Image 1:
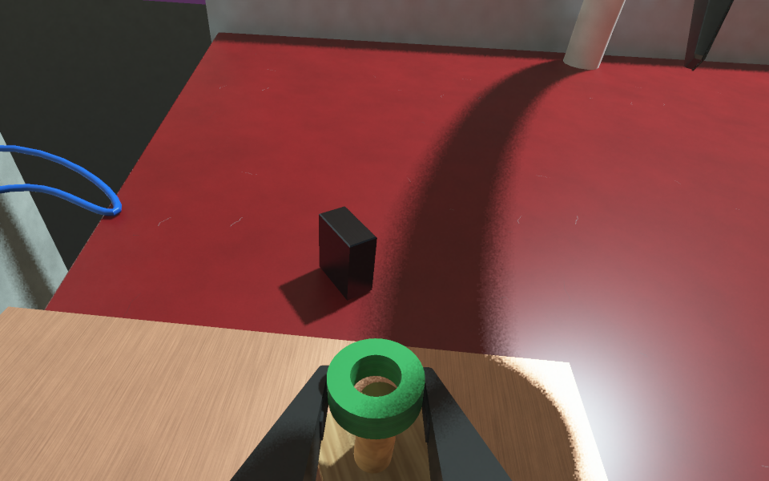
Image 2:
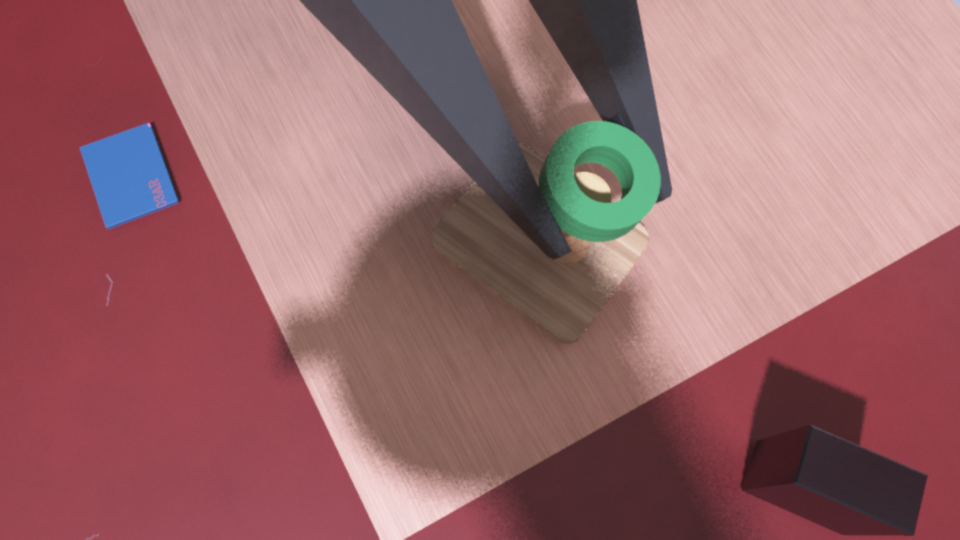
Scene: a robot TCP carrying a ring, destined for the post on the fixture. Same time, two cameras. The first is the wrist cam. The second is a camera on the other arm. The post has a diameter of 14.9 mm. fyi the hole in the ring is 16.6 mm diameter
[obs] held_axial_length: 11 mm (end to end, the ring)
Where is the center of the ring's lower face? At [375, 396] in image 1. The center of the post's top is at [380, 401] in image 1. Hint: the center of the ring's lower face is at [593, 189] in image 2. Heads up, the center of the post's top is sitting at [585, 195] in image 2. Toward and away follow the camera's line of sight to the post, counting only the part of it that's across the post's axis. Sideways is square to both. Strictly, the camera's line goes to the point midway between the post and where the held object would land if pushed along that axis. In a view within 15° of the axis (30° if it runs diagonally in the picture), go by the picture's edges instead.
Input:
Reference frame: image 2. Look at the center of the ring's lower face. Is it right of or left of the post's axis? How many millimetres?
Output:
right, 1.3 mm

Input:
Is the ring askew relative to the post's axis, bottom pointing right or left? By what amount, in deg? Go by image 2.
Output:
left, 5.9°

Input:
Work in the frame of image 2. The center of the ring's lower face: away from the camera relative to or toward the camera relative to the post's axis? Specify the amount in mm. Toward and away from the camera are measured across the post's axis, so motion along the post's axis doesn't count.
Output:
away, 1.5 mm

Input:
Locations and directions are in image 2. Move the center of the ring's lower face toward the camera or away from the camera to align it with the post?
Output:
toward
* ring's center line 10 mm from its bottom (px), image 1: [375, 376]
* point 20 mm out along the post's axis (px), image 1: [386, 365]
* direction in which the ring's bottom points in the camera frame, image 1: [-0.03, 0.83, 0.55]
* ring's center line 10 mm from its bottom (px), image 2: [603, 175]
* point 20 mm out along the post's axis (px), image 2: [598, 163]
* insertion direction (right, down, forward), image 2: [-0.04, 0.32, 0.95]
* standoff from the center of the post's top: 2.4 mm
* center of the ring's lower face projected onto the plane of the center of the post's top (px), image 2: [591, 193]
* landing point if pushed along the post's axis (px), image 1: [374, 400]

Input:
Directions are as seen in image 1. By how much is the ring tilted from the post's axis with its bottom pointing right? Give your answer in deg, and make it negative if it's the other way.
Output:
4.0
